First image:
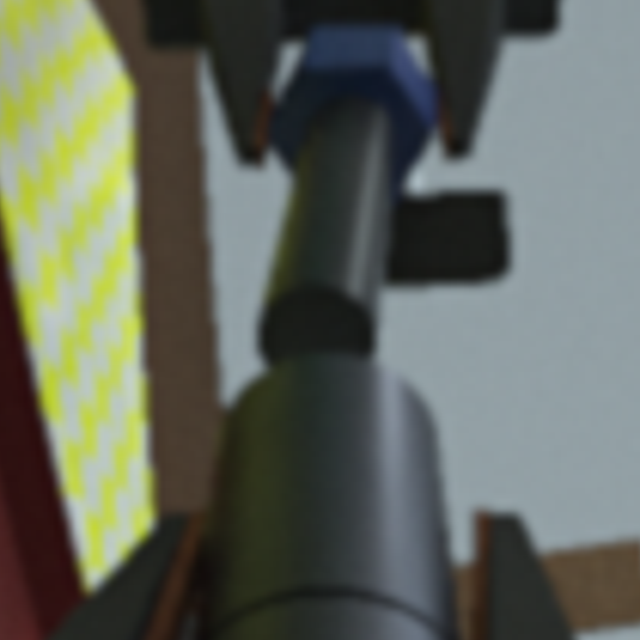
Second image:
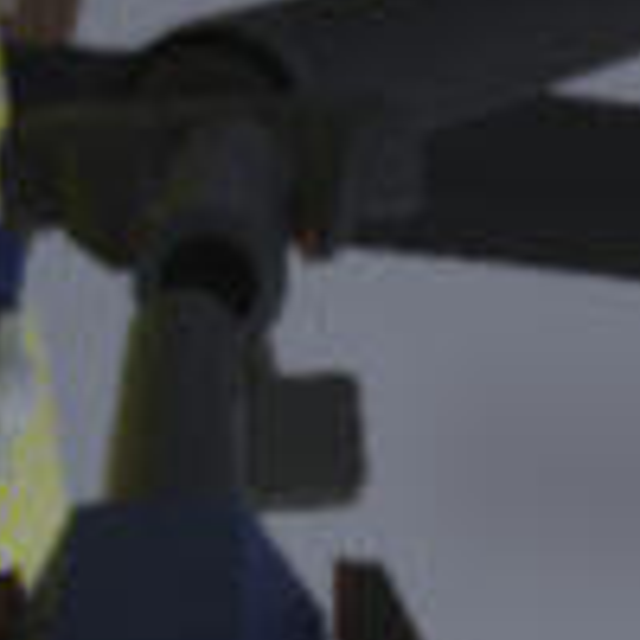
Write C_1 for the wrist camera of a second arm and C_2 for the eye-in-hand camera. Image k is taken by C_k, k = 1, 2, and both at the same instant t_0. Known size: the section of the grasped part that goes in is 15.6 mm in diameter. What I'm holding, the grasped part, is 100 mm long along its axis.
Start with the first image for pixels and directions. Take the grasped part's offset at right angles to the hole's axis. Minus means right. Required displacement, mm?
-1.6 mm
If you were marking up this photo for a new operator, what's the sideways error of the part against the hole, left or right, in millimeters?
Left, 1.6 mm
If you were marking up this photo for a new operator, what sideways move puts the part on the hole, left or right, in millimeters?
Right, 1.6 mm
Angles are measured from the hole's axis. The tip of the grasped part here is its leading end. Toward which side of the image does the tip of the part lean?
Left
